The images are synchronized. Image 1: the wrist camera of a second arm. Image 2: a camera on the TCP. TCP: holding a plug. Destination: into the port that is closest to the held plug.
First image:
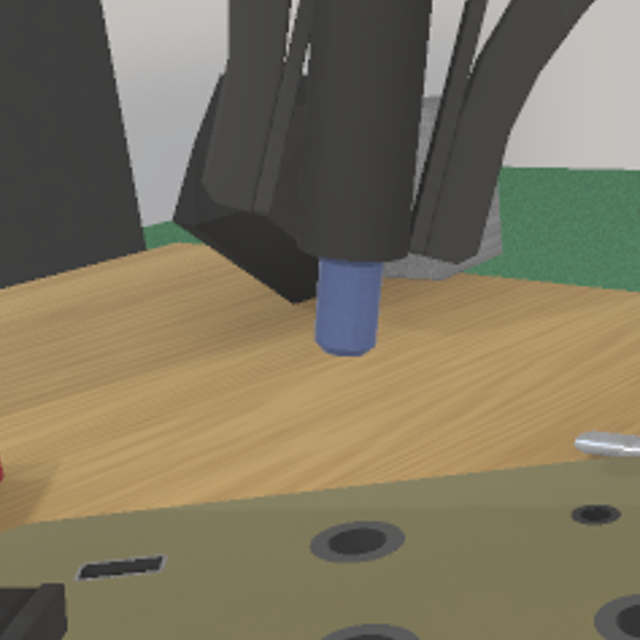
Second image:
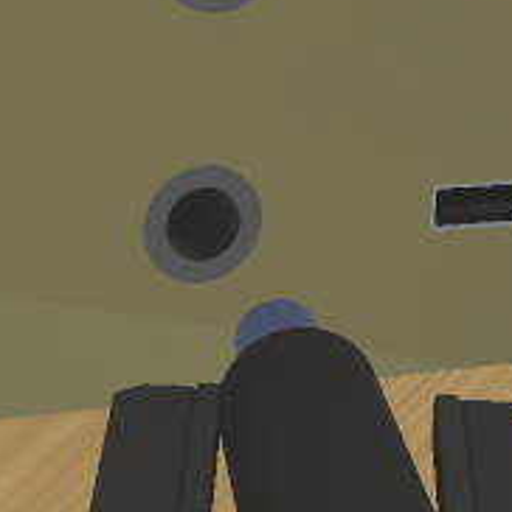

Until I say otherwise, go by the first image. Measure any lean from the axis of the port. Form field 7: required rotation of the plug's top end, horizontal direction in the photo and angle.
Left, 11°
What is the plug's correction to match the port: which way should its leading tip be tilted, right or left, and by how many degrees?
Right, 11 degrees
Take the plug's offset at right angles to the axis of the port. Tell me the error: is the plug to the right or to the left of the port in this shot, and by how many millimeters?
To the right, 1 millimeter
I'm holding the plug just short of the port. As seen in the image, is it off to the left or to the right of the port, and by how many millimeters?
To the right, 1 mm
